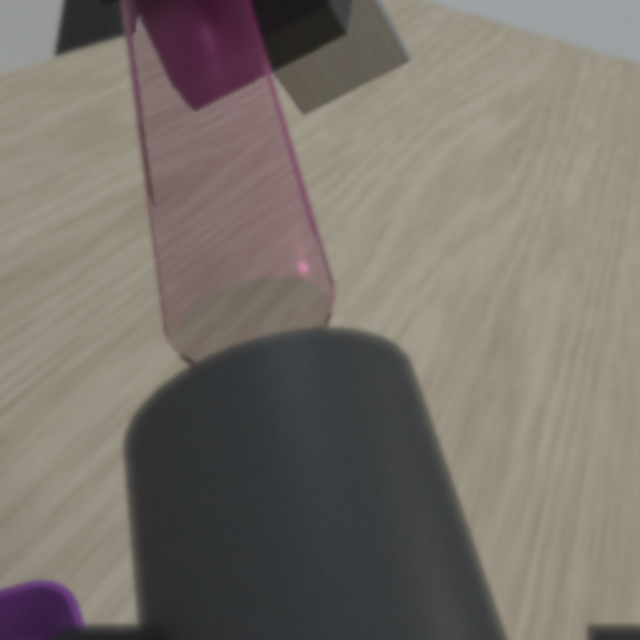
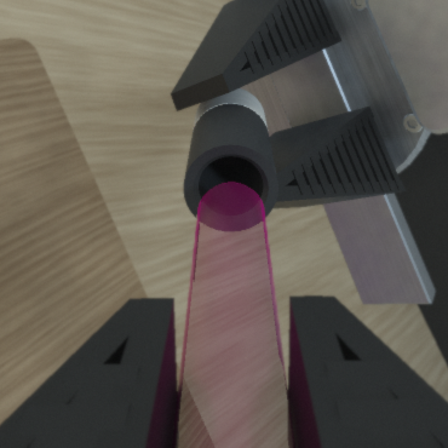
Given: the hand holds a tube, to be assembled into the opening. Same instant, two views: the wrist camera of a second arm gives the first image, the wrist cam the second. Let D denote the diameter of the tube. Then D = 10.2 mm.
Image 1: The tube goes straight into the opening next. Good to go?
Yes. It's lined up and straight, so push it straight in.
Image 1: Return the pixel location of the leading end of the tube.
[255, 327]
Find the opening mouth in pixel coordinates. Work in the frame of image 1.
[274, 417]
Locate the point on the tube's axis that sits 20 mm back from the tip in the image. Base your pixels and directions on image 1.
[204, 93]
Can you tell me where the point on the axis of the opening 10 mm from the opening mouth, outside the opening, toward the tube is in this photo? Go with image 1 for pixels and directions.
[241, 265]
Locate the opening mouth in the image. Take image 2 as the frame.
[230, 189]
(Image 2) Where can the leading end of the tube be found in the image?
[231, 209]
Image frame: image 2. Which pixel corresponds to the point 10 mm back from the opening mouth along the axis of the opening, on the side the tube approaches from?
[231, 228]
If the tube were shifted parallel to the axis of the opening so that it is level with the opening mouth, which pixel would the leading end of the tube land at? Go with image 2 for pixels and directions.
[230, 189]
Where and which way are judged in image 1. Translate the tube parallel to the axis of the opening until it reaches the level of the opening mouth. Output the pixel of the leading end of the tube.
[274, 417]
